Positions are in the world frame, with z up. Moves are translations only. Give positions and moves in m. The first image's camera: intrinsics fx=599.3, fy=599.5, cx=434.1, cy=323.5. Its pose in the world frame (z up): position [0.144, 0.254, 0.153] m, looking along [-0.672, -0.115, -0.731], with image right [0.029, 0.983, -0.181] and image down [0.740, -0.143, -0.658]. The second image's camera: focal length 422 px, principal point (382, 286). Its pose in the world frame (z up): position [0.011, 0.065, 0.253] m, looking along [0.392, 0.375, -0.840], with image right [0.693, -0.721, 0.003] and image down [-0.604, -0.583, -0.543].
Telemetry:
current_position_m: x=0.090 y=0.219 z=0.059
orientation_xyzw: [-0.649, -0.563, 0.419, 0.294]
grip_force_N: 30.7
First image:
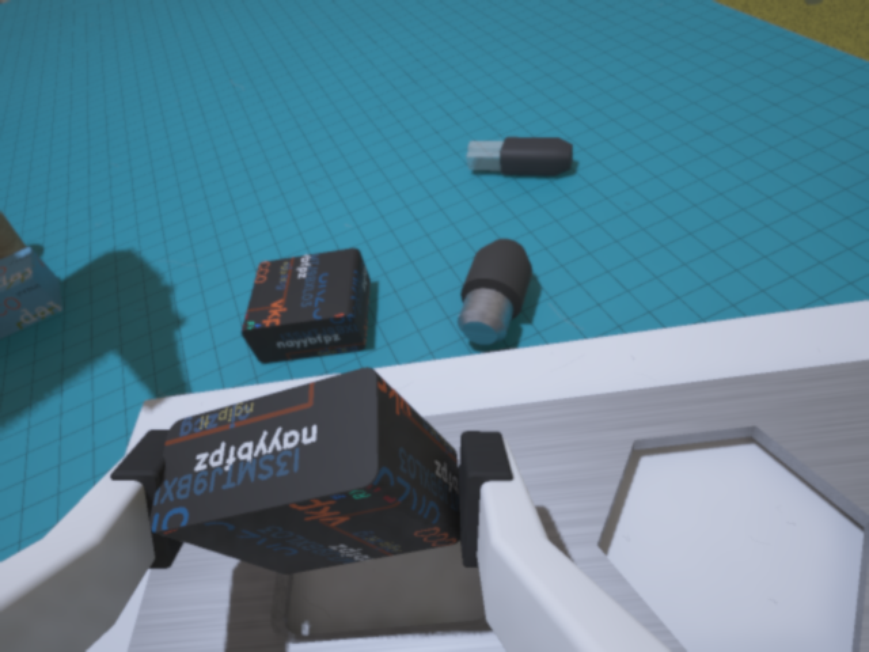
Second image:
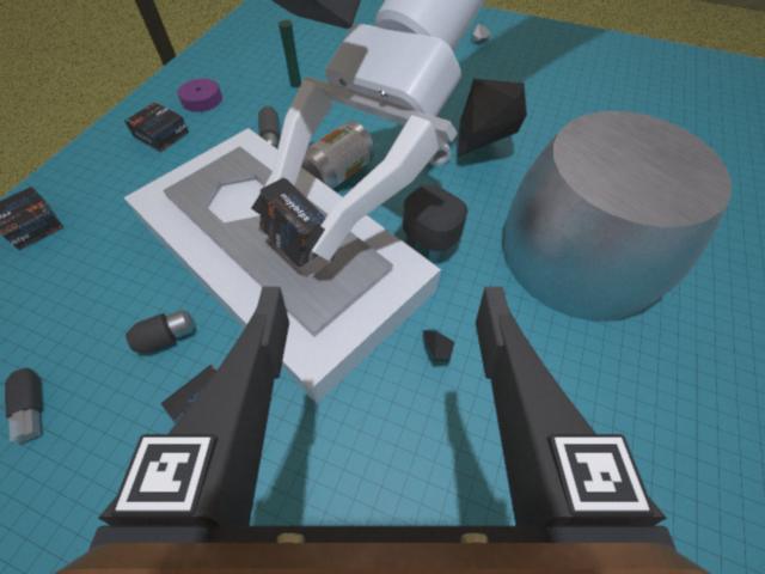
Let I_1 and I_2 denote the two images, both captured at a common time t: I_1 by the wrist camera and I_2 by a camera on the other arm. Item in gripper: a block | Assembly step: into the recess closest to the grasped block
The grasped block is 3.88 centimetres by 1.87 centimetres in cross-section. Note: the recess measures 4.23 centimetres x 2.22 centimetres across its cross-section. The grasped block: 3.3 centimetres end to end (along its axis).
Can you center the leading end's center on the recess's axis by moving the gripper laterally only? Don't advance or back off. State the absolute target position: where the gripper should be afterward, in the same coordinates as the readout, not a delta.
x=0.096 y=0.219 z=0.059
